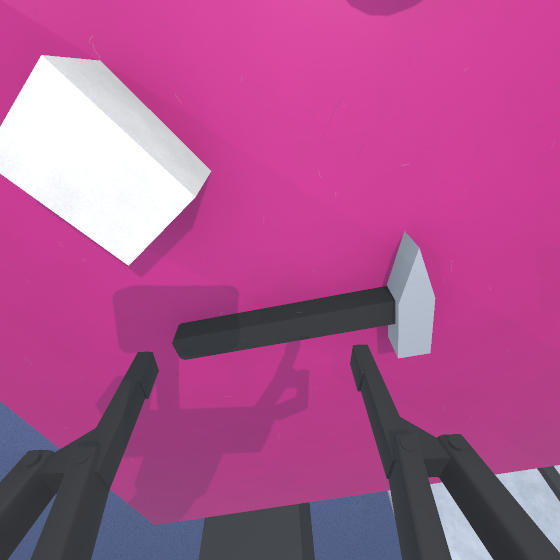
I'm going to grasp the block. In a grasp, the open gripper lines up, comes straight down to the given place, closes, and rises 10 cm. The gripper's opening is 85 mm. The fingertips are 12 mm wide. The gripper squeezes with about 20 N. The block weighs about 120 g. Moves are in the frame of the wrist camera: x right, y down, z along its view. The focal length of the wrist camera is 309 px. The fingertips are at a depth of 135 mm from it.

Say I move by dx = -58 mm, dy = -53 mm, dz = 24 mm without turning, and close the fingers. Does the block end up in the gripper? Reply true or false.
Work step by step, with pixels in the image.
Open fingertips: (62, 244) and (228, 239)
Their height above the table: 23 mm
Way in: clear.
The fingers overlap it by 19 mm from their tips.
They meet a corner or a slope.
That's too steep for friction to hold.
Answer: false

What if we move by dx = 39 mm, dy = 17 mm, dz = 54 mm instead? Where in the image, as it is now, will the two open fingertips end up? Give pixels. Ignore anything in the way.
(255, 366) and (394, 361)

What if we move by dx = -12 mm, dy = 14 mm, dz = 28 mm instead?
(155, 373) and (317, 367)

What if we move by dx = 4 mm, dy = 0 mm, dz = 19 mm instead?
(179, 351) and (350, 345)

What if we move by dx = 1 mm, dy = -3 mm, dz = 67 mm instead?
(198, 329) and (328, 325)

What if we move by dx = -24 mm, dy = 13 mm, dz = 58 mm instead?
(154, 357) and (291, 352)

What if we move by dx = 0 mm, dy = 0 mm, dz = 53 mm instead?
(191, 338) and (331, 333)

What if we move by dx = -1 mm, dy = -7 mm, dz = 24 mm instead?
(173, 335) and (338, 330)
